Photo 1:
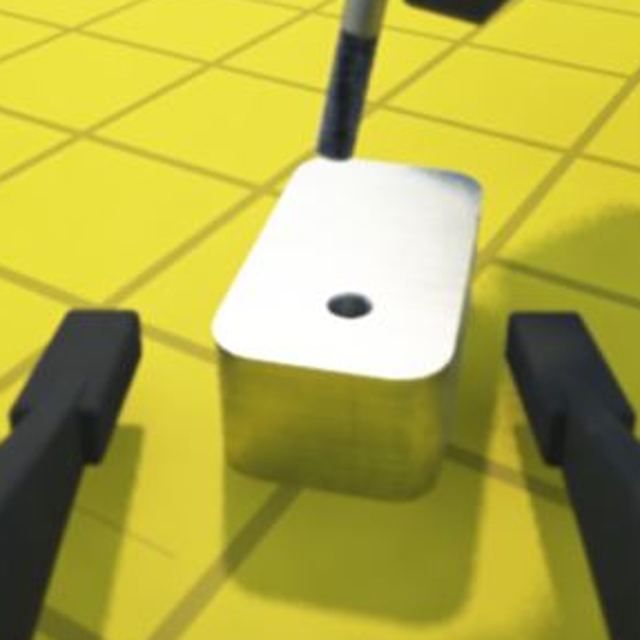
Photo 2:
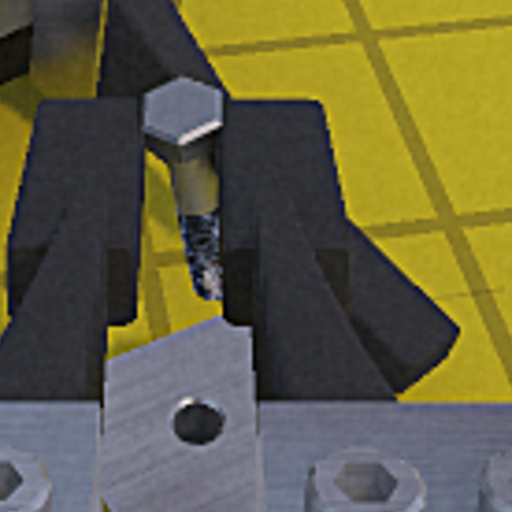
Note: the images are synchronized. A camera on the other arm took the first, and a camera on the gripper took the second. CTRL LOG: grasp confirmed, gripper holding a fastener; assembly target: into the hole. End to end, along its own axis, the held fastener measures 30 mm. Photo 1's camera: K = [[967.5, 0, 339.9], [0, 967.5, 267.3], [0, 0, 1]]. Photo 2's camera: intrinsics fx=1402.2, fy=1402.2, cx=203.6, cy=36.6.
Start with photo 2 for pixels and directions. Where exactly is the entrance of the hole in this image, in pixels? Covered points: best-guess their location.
(197, 420)

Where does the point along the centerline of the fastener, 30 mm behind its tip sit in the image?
(180, 108)

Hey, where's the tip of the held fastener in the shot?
(214, 283)

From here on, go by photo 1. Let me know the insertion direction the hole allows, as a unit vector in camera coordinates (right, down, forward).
[-0.01, 0.83, 0.55]

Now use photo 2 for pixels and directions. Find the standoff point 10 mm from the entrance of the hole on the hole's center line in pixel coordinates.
(198, 368)

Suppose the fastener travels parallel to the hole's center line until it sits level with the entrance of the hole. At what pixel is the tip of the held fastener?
(210, 409)

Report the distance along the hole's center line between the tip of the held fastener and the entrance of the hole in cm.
2.3 cm

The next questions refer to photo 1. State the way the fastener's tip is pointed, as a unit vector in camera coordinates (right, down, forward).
[-0.19, 0.83, 0.53]

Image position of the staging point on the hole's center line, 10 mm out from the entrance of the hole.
(351, 242)

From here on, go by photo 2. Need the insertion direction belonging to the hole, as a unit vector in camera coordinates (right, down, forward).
[-0.01, 0.79, 0.62]

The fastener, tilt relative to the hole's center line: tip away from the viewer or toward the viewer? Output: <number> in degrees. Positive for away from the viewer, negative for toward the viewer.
8

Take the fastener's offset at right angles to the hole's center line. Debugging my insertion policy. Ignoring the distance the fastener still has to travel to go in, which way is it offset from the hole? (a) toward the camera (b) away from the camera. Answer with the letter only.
b

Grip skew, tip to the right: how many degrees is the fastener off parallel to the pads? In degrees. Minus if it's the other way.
7

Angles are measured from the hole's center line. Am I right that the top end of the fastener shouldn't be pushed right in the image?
No

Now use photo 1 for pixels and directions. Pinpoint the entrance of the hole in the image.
(349, 305)

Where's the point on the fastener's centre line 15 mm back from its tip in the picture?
(358, 36)

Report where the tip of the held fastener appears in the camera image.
(333, 154)

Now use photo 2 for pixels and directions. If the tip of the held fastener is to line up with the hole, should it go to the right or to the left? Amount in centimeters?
Left, 0.2 cm

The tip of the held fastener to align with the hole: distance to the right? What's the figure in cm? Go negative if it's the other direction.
-0.2

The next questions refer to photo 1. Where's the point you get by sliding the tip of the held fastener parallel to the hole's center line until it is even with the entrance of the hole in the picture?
(332, 306)
